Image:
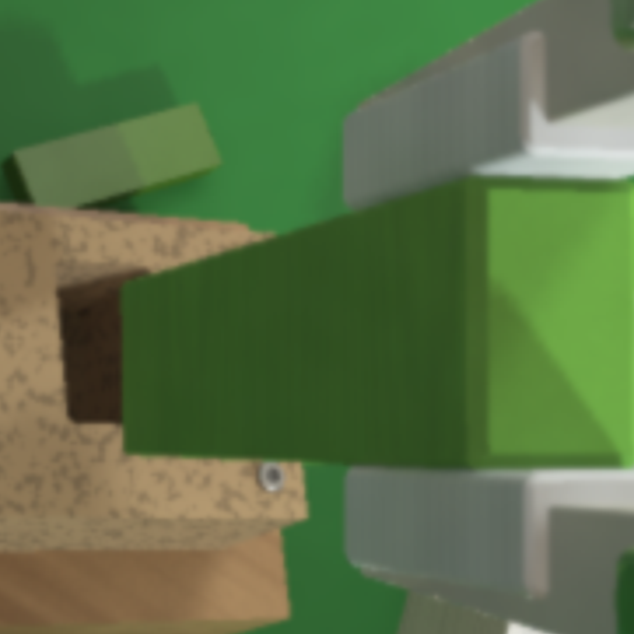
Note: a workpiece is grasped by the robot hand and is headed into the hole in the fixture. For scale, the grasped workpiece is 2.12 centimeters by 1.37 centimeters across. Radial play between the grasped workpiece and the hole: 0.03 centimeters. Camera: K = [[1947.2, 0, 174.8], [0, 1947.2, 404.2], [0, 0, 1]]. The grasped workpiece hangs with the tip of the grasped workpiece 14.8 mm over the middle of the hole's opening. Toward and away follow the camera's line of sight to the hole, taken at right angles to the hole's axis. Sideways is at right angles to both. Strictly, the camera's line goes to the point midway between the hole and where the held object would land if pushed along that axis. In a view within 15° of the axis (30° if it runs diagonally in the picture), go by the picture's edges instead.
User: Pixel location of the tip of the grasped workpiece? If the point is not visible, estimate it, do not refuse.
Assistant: [173, 368]
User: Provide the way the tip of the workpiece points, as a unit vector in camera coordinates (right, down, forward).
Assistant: [-0.27, 0.01, 0.96]
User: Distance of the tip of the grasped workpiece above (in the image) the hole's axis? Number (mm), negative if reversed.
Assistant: -6.8
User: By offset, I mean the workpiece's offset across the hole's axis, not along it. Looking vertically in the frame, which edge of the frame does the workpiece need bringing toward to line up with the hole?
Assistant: The top edge
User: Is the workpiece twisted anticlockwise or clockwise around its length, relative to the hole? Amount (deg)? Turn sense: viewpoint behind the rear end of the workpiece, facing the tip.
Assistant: 0 degrees
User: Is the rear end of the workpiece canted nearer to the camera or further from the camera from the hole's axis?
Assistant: nearer
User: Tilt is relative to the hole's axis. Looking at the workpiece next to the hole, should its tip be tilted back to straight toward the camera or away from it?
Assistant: Its tip should be tilted back toward the camera.
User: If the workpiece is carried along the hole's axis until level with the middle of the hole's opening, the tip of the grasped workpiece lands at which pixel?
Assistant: [119, 398]
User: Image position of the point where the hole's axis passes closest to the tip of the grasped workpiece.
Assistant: [163, 310]
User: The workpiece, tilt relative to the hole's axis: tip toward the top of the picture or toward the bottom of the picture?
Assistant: up
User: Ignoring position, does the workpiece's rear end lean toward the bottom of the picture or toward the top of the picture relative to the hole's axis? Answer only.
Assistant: down
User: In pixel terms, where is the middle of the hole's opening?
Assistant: [110, 342]
